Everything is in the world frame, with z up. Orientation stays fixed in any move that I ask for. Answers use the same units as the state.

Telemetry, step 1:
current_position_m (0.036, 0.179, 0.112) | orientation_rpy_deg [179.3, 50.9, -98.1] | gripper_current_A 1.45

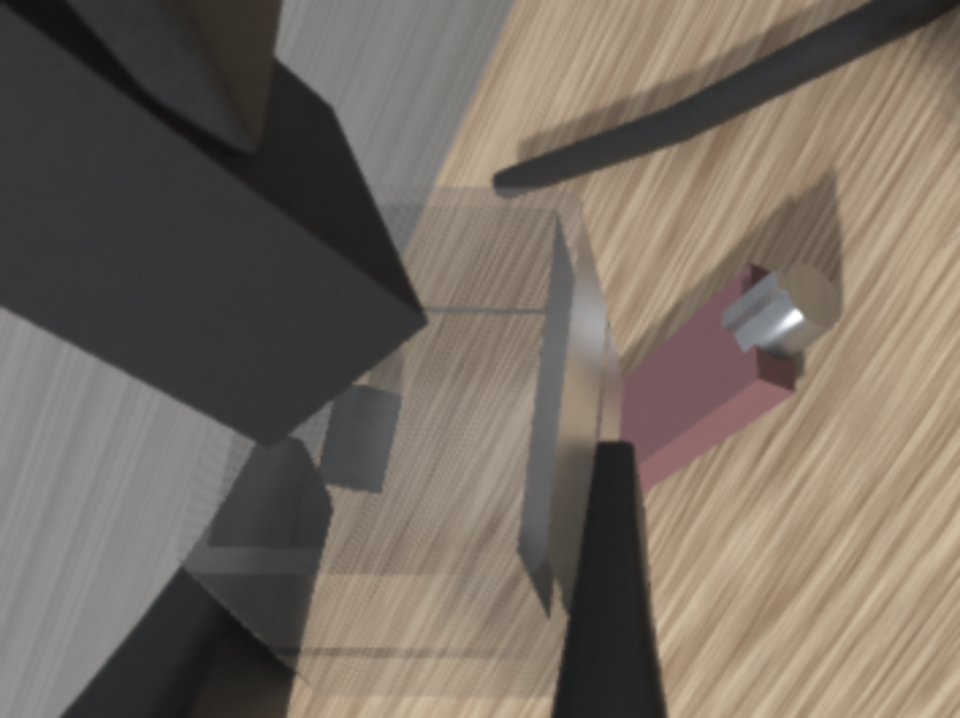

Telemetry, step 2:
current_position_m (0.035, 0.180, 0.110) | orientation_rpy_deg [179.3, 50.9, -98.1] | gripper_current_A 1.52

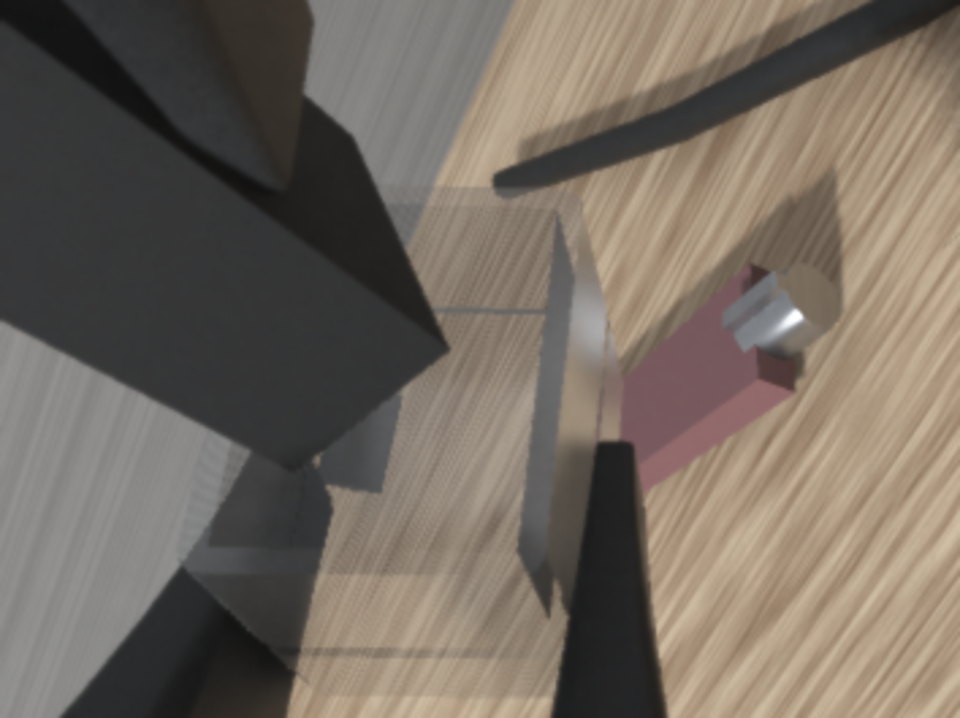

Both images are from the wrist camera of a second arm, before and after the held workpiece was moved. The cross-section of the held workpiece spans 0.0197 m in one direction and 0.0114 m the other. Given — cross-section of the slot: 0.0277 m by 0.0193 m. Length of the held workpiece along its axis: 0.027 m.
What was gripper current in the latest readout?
1.52 A
